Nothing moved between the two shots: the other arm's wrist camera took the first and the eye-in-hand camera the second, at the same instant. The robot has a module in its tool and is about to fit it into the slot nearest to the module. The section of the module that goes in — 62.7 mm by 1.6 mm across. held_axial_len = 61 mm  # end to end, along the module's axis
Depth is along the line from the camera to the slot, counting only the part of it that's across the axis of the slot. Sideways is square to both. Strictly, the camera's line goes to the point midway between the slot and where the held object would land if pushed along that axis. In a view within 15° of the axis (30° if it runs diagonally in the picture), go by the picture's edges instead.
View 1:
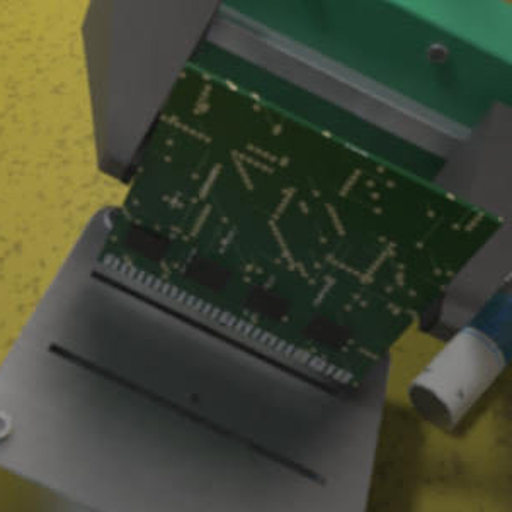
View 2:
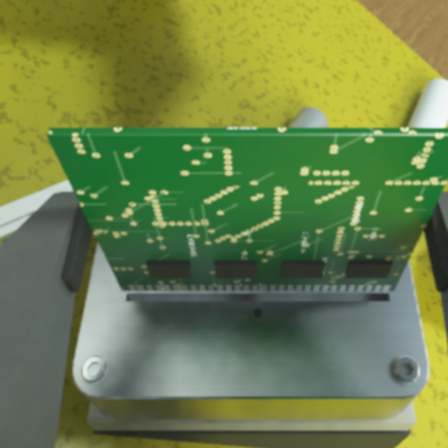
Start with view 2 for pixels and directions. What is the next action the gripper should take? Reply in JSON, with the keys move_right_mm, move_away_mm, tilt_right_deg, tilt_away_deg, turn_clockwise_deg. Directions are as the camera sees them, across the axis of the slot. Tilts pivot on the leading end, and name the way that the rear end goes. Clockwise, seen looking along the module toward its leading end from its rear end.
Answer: {"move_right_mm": 0.0, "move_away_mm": 0.0, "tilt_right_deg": 0, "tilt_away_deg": 0, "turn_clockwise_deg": 0}
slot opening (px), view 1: (218, 335)
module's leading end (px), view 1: (226, 322)
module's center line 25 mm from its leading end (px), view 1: (269, 257)
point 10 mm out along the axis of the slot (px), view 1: (233, 311)
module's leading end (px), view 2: (257, 287)
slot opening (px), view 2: (257, 297)
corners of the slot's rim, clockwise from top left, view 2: (129, 293), (385, 293), (387, 301), (128, 301)
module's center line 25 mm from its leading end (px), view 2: (257, 239)
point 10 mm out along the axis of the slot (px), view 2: (257, 280)
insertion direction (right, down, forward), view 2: [0.00, 0.66, 0.75]
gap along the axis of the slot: 5.7 mm
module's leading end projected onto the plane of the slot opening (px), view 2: (257, 297)
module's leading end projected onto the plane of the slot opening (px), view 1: (218, 335)

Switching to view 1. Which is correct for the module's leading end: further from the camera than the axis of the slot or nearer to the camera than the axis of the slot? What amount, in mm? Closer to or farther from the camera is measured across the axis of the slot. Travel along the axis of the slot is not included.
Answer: 0.0 mm
